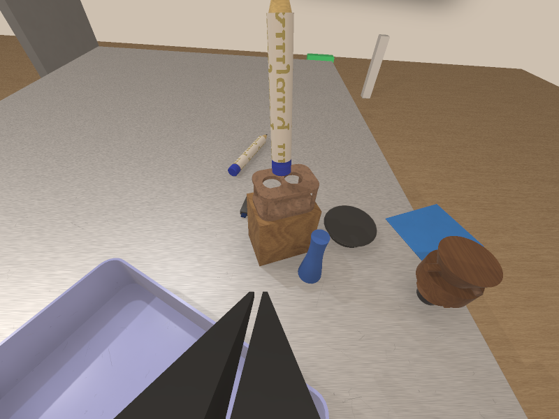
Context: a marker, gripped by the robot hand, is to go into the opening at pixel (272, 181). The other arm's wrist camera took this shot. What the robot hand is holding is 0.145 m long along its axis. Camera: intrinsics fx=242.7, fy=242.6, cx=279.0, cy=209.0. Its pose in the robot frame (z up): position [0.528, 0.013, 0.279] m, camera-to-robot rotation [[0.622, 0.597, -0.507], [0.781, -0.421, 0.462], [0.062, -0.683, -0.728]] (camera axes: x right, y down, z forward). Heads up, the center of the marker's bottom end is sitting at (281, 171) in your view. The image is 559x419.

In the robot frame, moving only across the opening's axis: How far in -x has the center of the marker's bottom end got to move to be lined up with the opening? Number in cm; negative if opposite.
+0.85

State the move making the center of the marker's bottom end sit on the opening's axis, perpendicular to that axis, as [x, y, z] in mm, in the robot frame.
[-8.5, -4.4, 0.0]

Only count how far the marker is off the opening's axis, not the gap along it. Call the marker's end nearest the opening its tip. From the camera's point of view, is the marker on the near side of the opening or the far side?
The near side.

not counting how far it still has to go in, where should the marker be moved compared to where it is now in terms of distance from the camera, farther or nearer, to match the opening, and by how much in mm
farther, 3.6 mm

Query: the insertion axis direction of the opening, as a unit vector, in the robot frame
[0.00, 0.00, -1.00]

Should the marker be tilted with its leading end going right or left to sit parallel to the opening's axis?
left

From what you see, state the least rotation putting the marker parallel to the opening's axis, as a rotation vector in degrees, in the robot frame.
[2, 9, 0]

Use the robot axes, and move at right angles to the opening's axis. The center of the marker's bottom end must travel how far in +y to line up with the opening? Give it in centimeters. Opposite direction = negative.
-0.44

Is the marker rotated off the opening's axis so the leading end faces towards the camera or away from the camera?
towards

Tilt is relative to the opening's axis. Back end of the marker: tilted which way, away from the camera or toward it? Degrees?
Away from the camera, 9°

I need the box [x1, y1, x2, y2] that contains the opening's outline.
[262, 175, 281, 188]

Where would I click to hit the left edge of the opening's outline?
(262, 181)

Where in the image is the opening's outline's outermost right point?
(281, 182)

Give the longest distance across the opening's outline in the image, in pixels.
19 px

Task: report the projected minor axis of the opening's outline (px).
12 px

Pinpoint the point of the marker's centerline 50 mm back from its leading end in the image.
(281, 120)

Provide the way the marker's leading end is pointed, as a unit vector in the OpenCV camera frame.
[0.01, 0.79, 0.62]

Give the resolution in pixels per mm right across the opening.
1.0

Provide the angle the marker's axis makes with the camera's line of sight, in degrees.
61 degrees

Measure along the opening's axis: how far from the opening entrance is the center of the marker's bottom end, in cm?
1.67 cm

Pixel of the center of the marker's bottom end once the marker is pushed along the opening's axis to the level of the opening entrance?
(280, 184)

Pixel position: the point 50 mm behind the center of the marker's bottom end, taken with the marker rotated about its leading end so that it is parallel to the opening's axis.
(285, 123)
